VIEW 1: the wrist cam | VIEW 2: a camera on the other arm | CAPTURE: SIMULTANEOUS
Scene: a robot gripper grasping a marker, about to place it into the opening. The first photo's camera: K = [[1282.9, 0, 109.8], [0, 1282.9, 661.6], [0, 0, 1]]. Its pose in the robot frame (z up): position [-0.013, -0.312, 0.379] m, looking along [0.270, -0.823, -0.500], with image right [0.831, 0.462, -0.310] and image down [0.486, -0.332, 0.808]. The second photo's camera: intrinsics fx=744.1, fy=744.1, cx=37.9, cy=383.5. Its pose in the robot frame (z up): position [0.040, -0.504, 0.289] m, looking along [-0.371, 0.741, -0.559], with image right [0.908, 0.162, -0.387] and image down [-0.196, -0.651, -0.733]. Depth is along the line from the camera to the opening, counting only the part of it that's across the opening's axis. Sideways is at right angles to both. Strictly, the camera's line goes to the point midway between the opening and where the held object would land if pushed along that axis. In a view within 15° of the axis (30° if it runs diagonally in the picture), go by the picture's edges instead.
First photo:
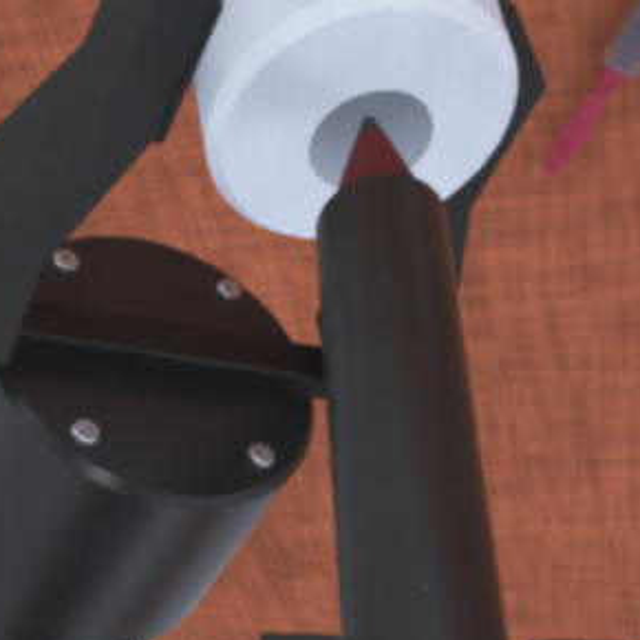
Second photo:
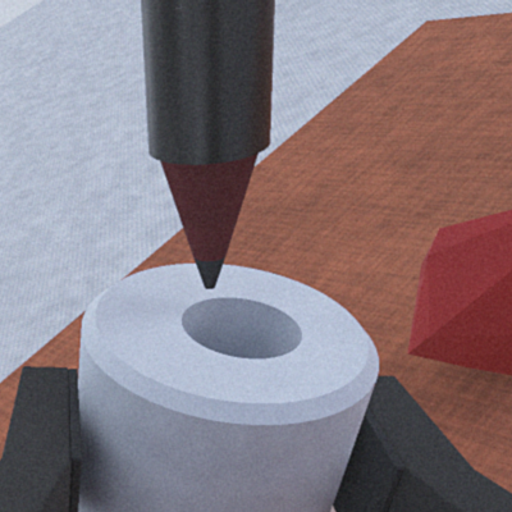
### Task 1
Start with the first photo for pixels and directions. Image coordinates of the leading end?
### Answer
(368, 121)
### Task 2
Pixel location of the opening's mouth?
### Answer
(370, 142)
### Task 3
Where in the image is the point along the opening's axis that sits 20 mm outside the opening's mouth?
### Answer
(398, 253)
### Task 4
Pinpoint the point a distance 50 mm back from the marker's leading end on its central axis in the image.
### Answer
(399, 409)
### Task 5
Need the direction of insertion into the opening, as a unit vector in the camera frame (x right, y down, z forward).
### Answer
[-0.09, -0.90, 0.43]
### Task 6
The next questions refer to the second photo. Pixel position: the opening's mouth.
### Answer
(241, 326)
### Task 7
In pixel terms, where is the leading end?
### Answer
(209, 287)
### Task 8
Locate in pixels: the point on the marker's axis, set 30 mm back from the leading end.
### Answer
(207, 69)
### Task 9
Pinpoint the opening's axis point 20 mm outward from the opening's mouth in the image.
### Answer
(269, 191)
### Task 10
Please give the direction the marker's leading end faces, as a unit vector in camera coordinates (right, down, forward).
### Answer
[0.13, 0.84, 0.53]
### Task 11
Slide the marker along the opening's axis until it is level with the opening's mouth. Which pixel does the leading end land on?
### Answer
(206, 306)
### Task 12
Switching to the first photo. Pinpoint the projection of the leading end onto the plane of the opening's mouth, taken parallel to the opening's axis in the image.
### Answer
(364, 103)
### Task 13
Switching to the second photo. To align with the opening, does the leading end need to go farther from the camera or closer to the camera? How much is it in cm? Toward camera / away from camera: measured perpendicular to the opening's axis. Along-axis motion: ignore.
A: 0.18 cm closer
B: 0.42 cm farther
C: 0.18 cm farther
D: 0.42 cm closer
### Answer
D
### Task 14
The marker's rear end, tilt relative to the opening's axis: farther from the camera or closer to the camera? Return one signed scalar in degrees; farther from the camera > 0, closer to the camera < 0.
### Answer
1
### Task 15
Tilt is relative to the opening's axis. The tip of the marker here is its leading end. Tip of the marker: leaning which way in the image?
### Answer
Right
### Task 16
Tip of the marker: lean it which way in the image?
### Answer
Left
